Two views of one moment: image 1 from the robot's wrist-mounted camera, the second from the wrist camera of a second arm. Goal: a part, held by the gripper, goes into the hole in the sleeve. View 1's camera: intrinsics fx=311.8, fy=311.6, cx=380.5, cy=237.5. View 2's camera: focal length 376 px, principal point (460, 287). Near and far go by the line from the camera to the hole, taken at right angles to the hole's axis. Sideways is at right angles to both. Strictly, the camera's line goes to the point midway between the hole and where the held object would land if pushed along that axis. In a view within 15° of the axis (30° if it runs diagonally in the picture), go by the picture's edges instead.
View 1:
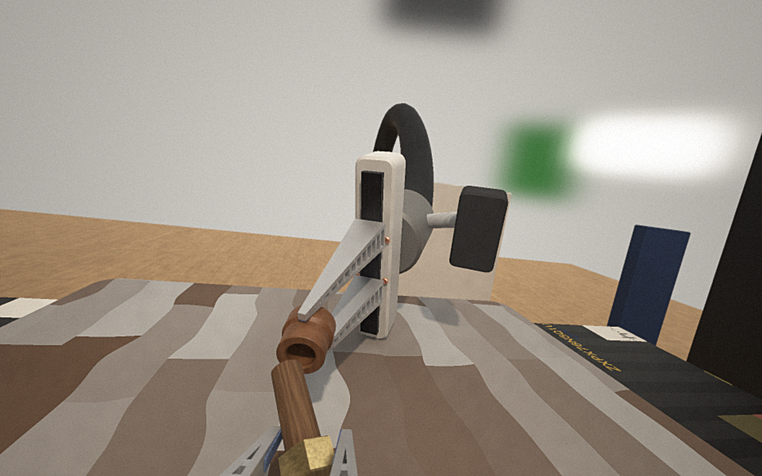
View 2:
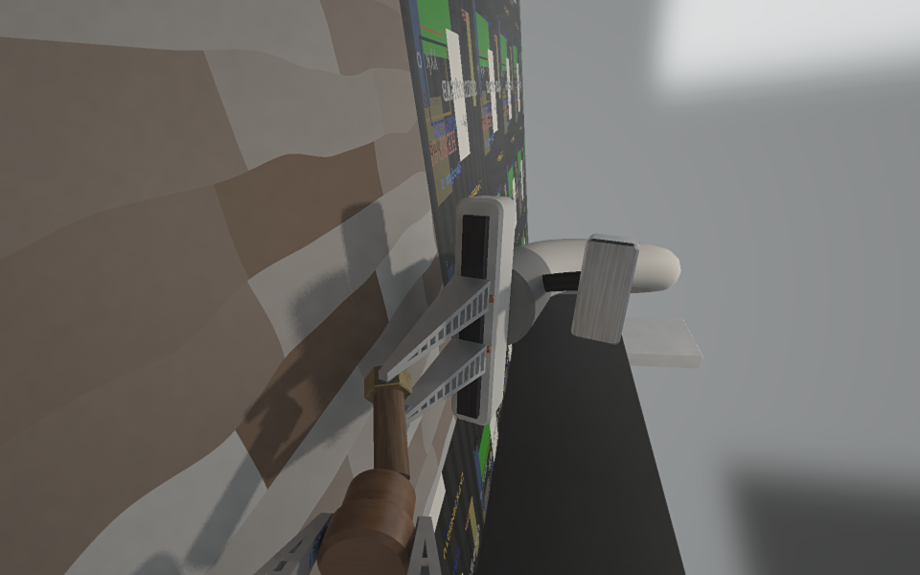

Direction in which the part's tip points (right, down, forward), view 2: [0.17, 0.69, -0.71]
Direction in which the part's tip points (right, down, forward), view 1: [-0.42, -0.53, 0.74]
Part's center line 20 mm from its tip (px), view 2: (389, 426)
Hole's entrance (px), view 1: (300, 356)
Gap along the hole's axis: 10 mm
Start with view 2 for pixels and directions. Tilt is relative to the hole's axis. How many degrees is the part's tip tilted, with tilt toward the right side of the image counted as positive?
17°
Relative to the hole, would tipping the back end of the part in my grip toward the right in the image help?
Yes
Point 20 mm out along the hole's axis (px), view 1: (287, 393)
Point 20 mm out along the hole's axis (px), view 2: (393, 451)
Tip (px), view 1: (286, 369)
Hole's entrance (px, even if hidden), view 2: (381, 495)
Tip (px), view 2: (392, 480)
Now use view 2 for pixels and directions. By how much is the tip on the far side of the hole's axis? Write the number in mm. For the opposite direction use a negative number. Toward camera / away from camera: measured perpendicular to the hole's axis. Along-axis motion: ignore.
3
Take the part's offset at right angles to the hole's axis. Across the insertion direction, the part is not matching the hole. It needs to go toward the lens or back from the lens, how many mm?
Toward the lens, 3 mm.
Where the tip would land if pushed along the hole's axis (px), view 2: (386, 503)
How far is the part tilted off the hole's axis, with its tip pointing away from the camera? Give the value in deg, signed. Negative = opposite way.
24
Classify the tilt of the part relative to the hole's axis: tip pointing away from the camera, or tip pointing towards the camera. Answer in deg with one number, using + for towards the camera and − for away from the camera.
-24
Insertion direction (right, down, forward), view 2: [-0.01, 0.29, -0.96]
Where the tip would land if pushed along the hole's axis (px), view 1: (293, 353)
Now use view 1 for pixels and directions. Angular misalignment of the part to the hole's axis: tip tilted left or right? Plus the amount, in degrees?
29° left
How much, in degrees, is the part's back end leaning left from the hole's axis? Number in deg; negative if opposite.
-29
